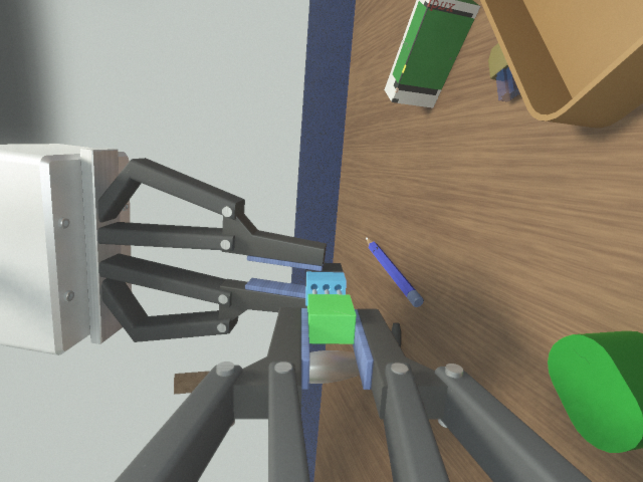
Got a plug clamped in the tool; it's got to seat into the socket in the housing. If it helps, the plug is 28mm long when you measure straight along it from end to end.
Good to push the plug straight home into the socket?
Yes. It's lined up and straight, so push it straight in.
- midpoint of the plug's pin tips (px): [326, 297]
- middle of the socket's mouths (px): [326, 293]
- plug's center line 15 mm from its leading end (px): [329, 313]
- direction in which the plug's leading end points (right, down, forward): [-0.05, -0.26, 0.96]
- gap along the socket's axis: 4 mm
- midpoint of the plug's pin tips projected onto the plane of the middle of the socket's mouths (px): [326, 293]
